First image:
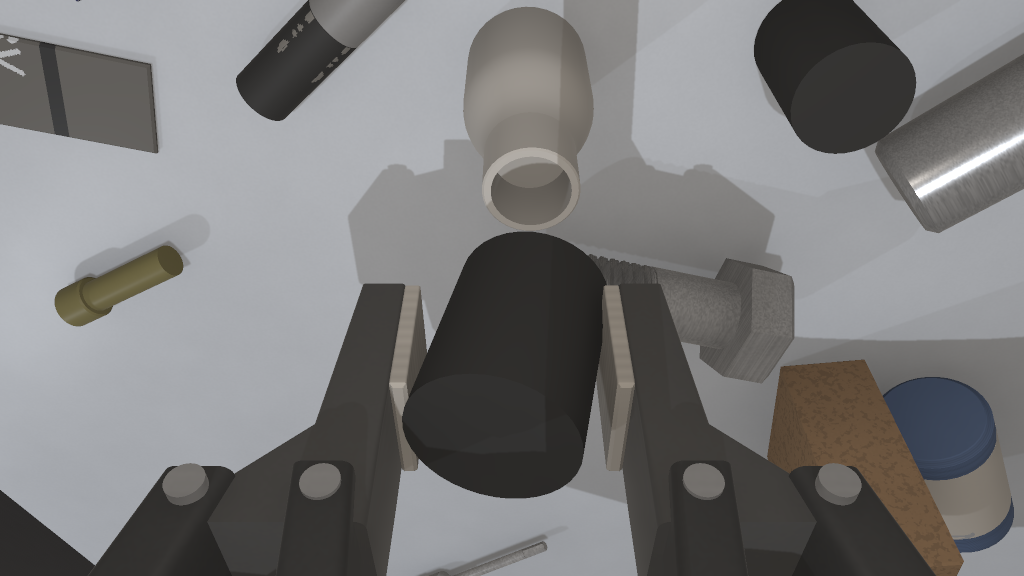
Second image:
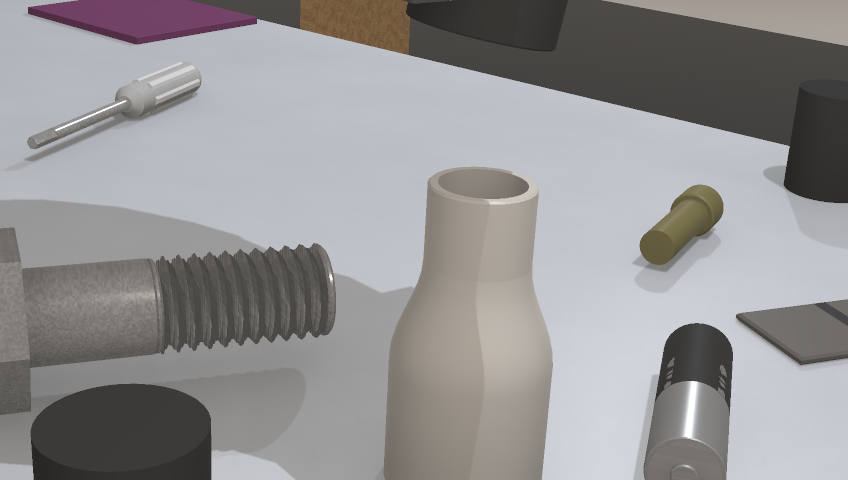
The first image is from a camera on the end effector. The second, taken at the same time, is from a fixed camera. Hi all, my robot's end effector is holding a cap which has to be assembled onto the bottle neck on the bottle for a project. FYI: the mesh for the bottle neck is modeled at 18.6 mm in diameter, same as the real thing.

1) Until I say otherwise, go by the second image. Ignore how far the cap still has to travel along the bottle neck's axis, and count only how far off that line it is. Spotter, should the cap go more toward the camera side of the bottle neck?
Yes
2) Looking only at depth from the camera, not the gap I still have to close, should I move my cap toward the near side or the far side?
Toward the near side.
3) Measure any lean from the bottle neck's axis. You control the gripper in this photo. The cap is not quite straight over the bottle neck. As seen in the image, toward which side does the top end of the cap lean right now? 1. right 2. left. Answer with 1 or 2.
1
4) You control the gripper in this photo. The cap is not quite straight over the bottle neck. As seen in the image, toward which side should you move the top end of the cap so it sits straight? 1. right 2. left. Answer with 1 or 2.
2
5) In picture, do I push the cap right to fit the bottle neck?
Yes
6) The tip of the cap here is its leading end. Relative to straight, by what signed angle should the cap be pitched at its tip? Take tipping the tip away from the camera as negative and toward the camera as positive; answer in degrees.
-6°
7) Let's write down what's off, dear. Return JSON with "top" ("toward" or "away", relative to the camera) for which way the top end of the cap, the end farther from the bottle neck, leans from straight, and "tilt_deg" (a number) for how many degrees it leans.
{"top": "away", "tilt_deg": 6}
